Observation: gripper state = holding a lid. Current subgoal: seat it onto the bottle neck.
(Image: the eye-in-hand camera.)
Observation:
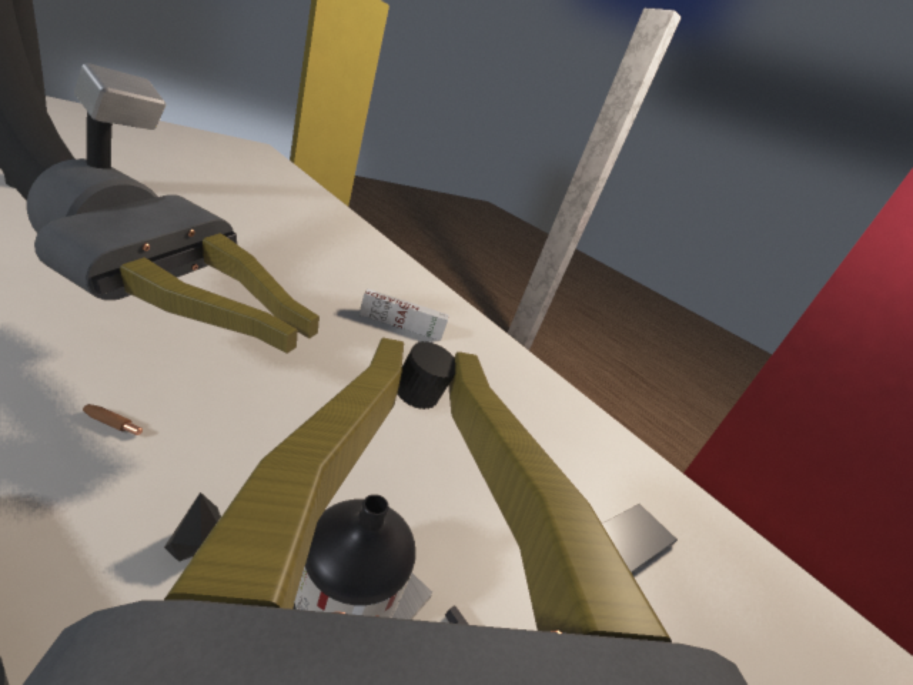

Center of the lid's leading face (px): (416, 390)
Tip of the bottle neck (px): (376, 504)
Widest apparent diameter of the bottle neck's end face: 27 px
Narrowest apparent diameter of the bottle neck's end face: 21 px
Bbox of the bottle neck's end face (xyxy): [362, 493, 389, 515]
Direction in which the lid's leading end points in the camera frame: [-0.43, 0.73, 0.53]
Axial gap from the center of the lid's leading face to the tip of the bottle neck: 69.4 mm
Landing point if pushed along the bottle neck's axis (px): (378, 504)
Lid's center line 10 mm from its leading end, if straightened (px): (423, 371)
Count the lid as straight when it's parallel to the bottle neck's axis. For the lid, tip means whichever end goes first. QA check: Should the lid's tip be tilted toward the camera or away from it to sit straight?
The tip should be tilted 7° toward the camera.
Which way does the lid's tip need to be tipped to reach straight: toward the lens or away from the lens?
Toward the lens, by 7°.
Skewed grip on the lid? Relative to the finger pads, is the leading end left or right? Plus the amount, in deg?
Left, 12°
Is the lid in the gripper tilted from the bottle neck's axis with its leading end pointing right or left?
Left
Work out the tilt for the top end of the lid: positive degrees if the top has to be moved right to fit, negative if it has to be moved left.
-9°
